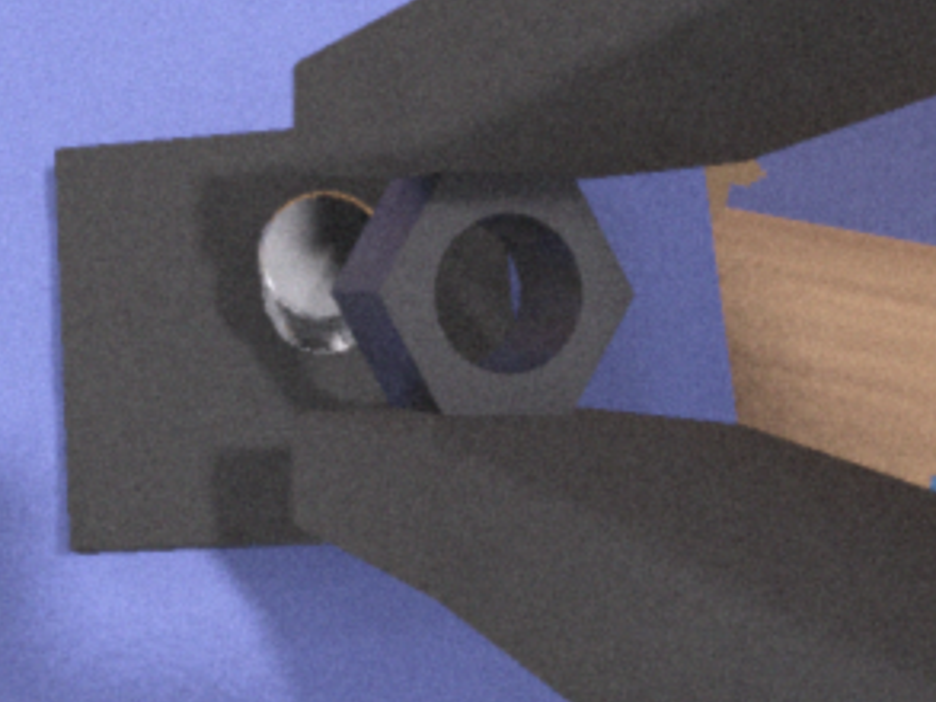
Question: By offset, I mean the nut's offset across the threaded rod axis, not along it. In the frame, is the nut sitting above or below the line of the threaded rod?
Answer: Below
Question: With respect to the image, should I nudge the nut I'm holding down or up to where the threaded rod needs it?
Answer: up
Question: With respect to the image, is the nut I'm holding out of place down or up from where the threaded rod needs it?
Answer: down
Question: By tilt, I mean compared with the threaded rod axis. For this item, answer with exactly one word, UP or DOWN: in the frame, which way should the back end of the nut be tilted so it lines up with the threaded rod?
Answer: UP
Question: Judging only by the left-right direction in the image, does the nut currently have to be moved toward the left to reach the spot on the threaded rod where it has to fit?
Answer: Yes
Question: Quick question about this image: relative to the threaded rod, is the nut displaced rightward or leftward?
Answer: It's displaced rightward.
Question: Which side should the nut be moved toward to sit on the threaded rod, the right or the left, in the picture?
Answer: left
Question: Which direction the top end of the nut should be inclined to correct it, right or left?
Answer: It should be inclined to the left.
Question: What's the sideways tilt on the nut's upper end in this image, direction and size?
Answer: Right, 21°
